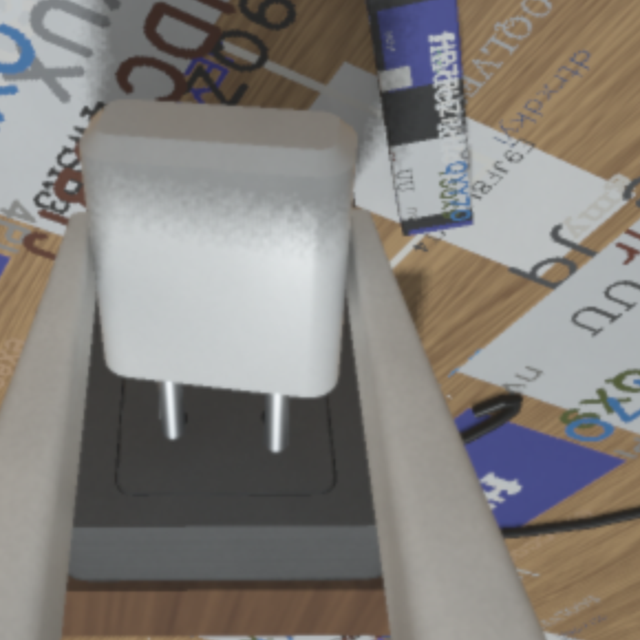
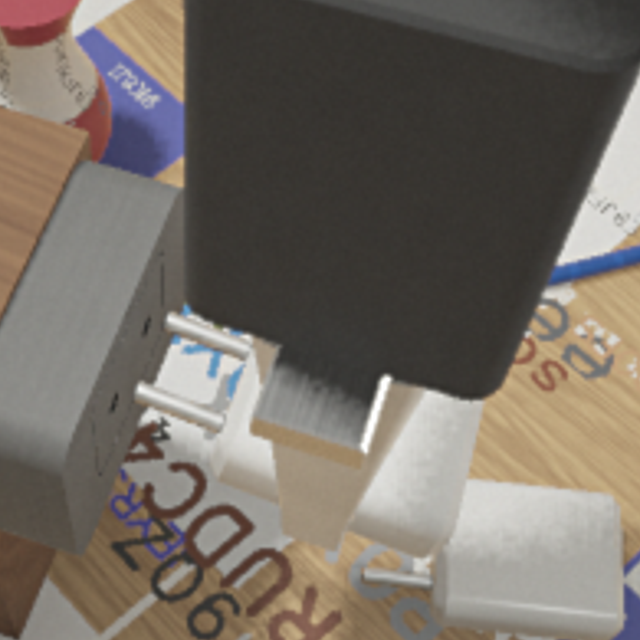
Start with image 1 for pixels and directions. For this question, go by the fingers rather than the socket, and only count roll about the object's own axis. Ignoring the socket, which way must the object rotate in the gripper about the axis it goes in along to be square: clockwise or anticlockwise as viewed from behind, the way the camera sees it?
anticlockwise

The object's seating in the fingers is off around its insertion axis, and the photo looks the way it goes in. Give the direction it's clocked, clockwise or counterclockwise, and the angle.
clockwise, 10°

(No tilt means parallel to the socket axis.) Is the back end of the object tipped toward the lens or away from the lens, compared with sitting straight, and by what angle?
Away from the lens, 9°

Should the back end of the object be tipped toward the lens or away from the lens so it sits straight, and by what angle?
Toward the lens, 9°

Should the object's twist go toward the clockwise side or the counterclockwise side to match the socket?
counterclockwise

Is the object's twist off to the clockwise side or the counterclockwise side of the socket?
clockwise

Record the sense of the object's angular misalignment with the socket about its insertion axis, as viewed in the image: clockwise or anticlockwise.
clockwise

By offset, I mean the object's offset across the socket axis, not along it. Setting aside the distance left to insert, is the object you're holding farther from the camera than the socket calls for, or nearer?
Nearer

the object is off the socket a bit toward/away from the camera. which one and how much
toward, 7.0 mm
